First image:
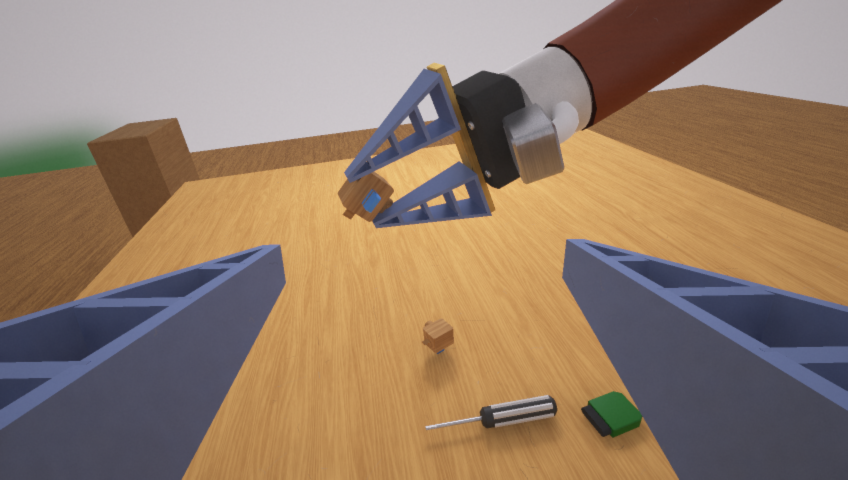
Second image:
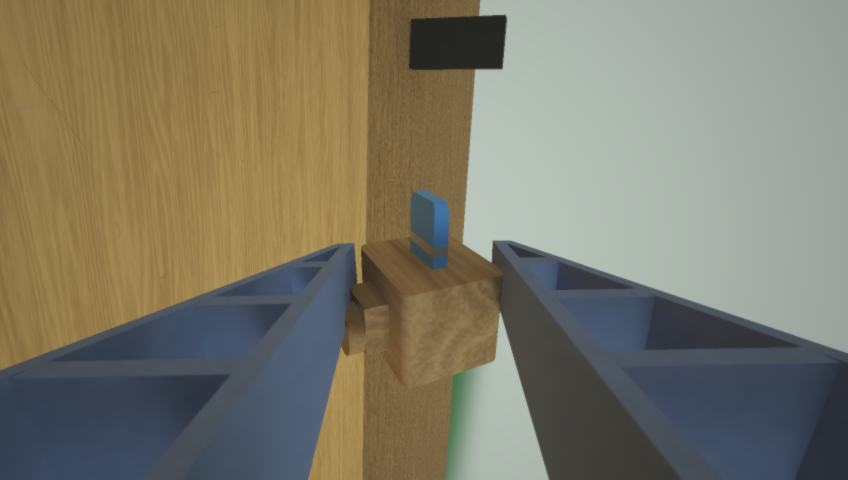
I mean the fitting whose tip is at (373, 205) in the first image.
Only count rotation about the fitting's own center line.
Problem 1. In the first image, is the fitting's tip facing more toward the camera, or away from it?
Toward
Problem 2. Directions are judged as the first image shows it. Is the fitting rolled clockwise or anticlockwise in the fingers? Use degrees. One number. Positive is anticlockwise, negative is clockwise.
+26
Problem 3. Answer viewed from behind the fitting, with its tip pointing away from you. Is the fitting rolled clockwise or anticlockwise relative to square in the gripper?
Clockwise
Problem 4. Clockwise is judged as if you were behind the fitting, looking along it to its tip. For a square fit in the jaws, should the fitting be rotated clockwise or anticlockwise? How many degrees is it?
Anticlockwise, 26°
